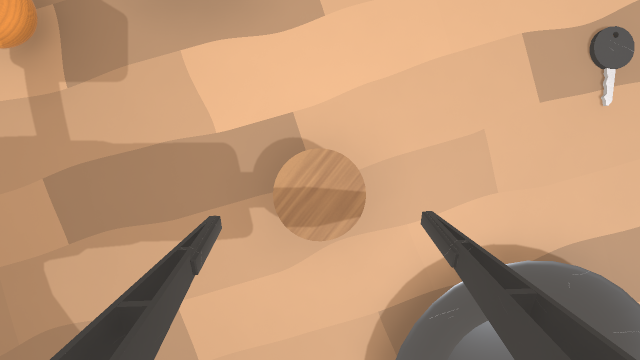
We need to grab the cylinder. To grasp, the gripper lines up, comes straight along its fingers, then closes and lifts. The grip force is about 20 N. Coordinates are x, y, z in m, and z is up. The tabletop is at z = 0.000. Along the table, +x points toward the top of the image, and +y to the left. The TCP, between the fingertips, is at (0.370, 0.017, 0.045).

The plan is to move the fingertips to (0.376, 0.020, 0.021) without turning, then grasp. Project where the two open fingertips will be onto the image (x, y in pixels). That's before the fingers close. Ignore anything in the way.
(228, 204) and (400, 200)

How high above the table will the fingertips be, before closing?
0.021 m

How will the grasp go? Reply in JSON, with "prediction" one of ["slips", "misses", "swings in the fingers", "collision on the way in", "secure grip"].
{"prediction": "secure grip"}

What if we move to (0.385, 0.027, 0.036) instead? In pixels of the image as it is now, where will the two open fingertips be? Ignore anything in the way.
(208, 189) and (396, 185)

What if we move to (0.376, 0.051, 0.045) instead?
(151, 209) and (354, 205)

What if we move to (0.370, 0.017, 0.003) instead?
(241, 211) and (396, 207)

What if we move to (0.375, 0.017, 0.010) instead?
(238, 204) and (399, 200)

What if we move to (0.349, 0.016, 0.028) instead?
(232, 254) and (410, 249)

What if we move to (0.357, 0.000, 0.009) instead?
(267, 233) and (426, 229)
